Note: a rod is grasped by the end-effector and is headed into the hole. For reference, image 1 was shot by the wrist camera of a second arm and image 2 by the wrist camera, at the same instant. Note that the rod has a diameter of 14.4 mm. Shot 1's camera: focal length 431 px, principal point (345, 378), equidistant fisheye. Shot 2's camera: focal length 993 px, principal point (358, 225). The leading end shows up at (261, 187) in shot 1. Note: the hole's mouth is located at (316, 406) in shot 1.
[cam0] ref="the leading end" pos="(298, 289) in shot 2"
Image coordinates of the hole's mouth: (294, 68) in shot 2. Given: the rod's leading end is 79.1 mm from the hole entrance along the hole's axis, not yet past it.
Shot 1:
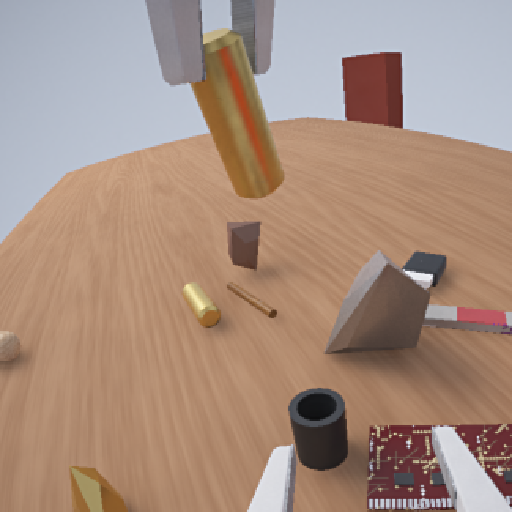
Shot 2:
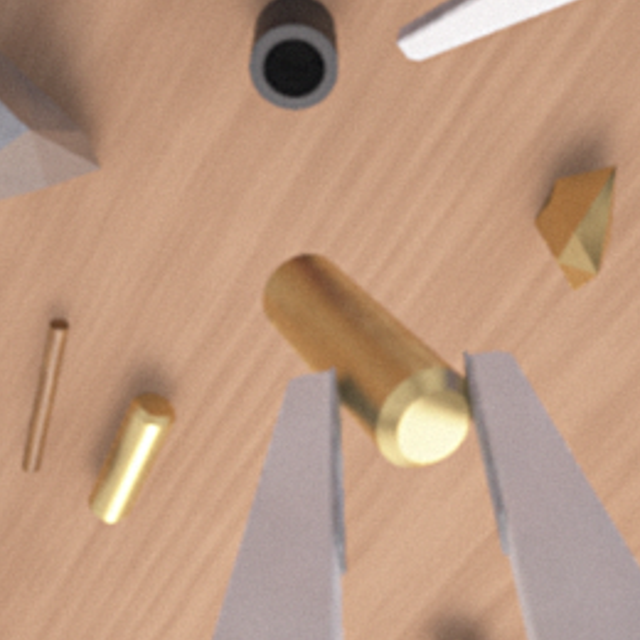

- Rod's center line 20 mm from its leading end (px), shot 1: (239, 128)
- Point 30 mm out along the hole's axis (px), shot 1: (307, 337)
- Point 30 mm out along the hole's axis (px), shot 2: (292, 121)
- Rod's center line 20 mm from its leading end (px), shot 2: (349, 340)
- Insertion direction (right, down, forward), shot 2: [-0.04, -0.50, 0.87]
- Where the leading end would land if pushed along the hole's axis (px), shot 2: (302, 104)
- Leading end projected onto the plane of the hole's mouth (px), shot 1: (294, 400)

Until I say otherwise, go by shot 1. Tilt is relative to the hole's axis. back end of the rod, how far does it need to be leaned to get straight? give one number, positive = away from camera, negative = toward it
+23°

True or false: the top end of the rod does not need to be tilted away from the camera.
False

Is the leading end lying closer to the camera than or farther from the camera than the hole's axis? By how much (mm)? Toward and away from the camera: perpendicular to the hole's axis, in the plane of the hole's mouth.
5 mm farther

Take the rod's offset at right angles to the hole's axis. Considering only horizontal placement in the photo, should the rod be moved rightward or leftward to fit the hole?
It should be moved rightward.

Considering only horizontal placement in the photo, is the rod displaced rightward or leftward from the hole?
It's displaced leftward.

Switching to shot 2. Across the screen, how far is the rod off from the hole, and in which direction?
2 mm to the right

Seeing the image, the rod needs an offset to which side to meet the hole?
The left
